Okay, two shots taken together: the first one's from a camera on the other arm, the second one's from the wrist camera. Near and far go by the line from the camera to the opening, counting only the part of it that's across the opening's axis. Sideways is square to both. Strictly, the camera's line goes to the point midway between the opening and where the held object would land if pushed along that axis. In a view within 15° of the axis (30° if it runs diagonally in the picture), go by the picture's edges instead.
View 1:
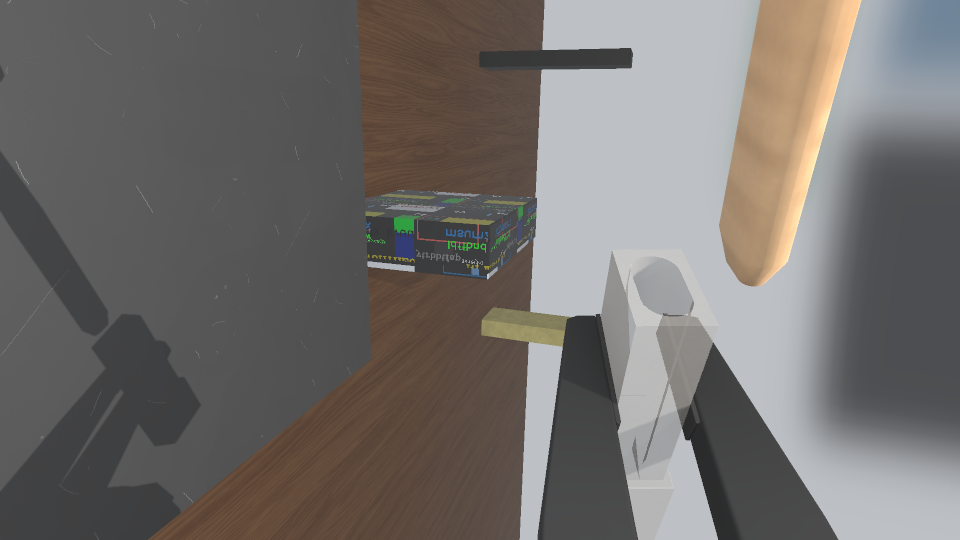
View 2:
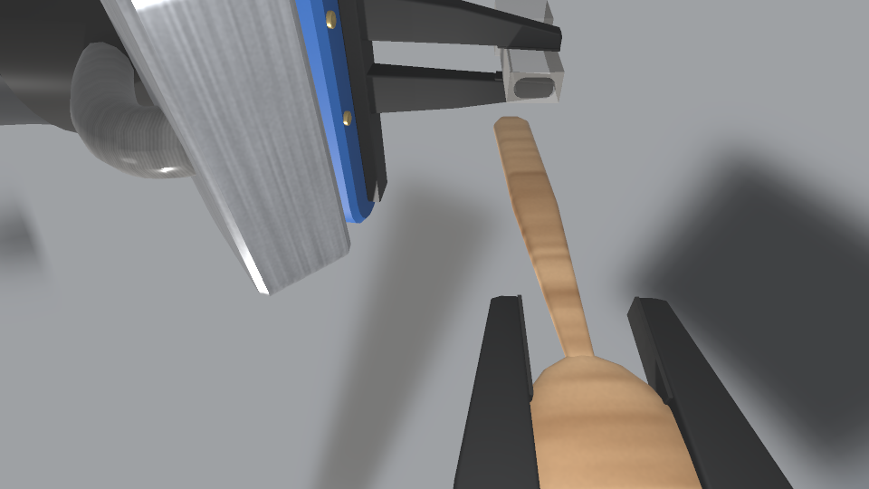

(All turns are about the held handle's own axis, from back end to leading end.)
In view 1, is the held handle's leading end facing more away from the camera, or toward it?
away
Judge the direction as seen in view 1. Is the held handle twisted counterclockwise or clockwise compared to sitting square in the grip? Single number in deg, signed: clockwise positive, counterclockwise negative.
0
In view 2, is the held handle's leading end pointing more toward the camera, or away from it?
away
